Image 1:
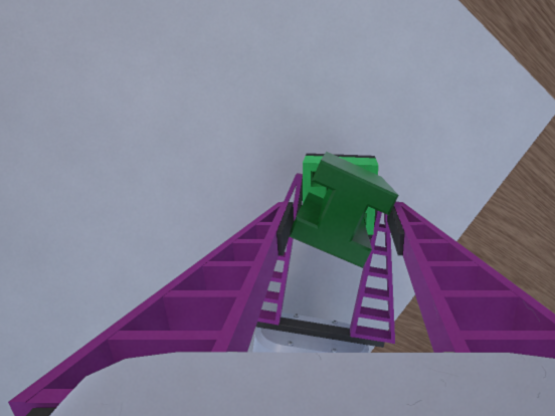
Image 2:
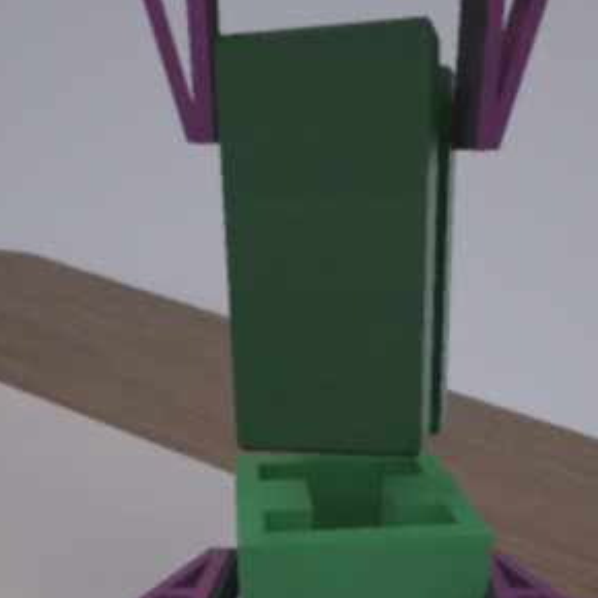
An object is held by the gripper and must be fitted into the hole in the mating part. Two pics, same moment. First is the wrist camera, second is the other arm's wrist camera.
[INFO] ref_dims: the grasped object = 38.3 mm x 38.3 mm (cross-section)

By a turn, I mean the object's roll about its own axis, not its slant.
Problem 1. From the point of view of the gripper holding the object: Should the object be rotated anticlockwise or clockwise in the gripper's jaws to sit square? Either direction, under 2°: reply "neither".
Anticlockwise
